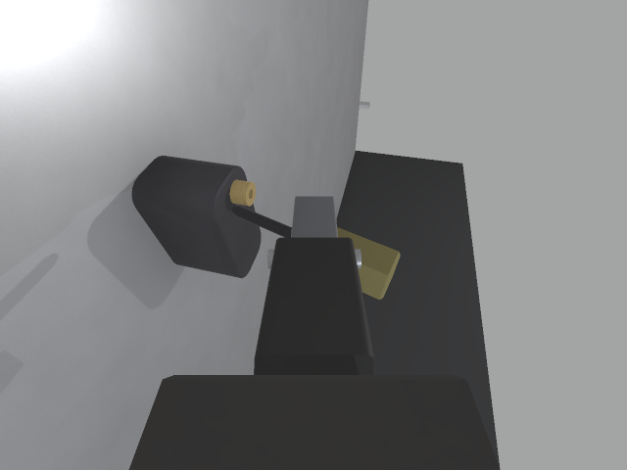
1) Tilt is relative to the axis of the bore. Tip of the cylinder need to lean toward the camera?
Yes
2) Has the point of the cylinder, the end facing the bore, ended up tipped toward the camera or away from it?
Away from it
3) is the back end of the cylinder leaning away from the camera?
no
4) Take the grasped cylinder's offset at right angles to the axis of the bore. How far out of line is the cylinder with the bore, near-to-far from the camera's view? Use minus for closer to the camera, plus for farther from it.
-24 mm
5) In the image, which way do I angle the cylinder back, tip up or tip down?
Tip down
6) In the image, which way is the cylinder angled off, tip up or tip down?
Tip up
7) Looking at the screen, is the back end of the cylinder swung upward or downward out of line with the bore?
downward
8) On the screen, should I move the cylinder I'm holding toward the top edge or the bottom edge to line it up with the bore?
top
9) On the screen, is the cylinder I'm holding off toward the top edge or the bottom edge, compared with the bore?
bottom
